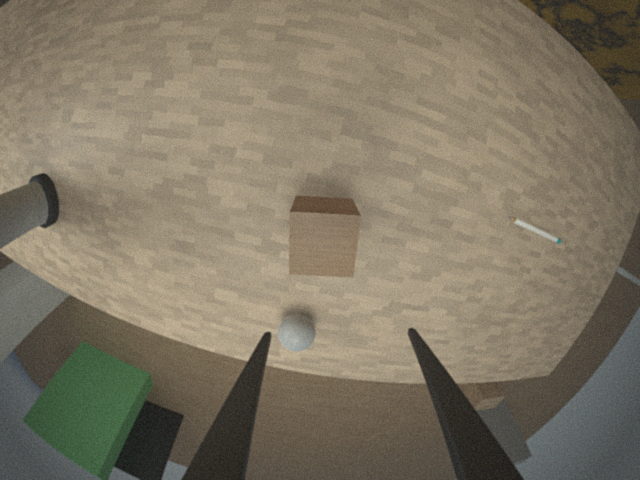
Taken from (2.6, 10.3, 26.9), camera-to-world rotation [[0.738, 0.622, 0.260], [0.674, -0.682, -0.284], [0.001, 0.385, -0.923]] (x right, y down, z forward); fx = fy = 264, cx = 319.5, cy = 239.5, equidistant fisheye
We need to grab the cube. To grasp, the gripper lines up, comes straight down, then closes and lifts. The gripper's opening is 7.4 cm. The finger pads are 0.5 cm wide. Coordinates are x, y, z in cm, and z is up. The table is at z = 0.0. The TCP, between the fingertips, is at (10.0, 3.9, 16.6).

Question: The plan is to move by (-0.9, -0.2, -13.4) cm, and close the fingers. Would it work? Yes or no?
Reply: Yes

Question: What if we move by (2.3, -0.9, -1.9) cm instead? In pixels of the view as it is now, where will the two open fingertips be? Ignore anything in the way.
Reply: (296, 339) and (409, 334)

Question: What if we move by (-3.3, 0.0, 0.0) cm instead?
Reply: (220, 299) and (369, 300)

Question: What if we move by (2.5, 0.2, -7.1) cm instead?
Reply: (312, 288) and (403, 285)

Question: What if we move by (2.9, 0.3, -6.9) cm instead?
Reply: (316, 291) and (408, 288)
